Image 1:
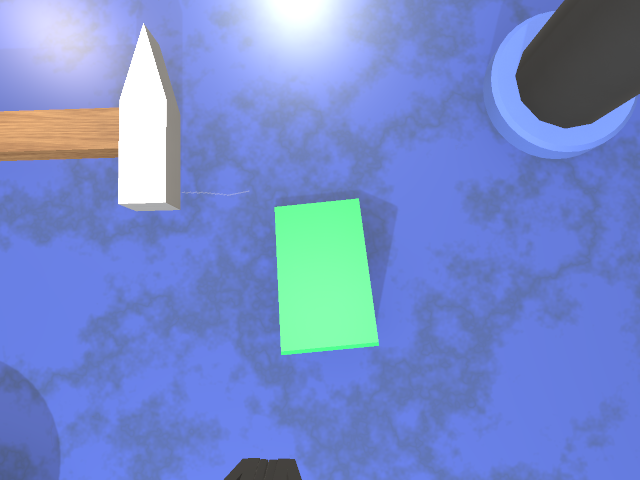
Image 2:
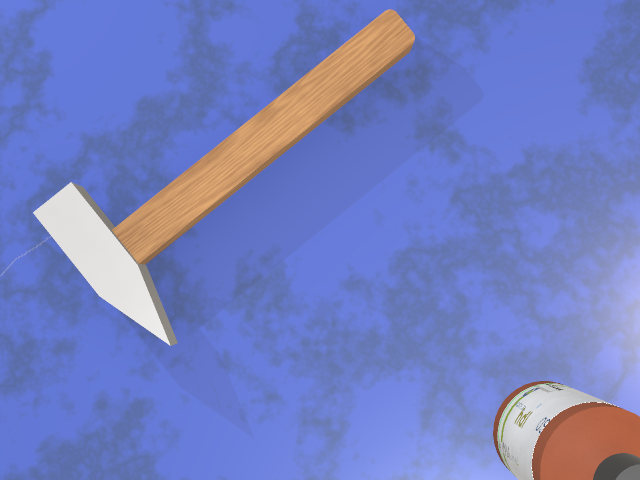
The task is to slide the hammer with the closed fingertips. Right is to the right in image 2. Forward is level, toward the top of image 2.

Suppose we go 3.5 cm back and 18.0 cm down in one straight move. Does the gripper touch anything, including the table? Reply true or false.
true
